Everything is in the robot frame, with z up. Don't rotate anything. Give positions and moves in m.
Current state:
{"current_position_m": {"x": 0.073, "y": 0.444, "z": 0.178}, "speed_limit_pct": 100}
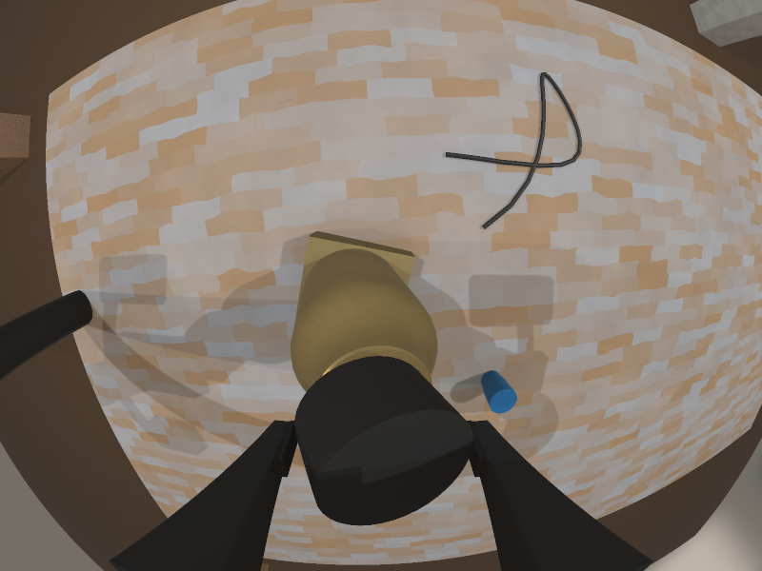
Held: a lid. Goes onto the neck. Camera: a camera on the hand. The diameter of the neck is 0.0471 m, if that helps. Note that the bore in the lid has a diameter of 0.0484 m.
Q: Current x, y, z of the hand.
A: {"x": 0.073, "y": 0.444, "z": 0.178}
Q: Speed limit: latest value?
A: 100%
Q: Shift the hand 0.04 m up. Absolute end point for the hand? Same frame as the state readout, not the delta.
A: {"x": 0.073, "y": 0.444, "z": 0.218}
